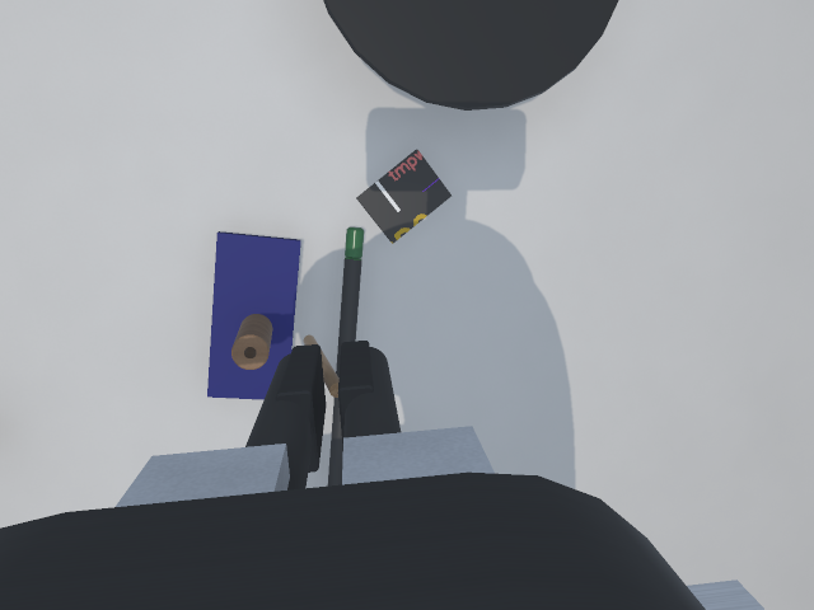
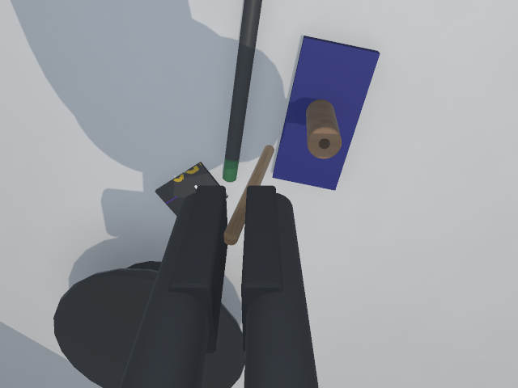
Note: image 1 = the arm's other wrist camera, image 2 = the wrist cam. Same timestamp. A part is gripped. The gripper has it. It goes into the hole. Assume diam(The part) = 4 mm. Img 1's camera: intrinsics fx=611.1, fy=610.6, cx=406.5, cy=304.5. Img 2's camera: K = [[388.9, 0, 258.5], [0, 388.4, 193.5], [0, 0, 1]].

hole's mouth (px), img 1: [250, 352]
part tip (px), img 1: [309, 340]
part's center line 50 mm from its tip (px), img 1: [333, 382]
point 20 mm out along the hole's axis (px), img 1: [245, 369]
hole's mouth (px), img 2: [324, 143]
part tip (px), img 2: [269, 149]
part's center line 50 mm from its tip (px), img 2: [236, 224]
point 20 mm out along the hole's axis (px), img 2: [327, 167]
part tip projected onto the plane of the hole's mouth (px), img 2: [269, 148]
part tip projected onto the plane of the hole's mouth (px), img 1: [309, 339]

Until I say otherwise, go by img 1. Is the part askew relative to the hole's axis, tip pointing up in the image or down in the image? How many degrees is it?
down, 1°

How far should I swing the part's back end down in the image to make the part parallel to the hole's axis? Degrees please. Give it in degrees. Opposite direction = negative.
1

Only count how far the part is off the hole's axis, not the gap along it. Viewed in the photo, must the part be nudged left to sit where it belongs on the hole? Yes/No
Yes

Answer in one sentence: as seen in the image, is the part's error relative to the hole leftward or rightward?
Its error is rightward.

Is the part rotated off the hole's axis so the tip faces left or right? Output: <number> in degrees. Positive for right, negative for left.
-6

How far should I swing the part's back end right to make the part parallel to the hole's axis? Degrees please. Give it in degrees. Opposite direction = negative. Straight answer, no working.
-6

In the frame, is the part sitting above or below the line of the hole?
Above

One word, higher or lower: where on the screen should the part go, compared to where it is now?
lower
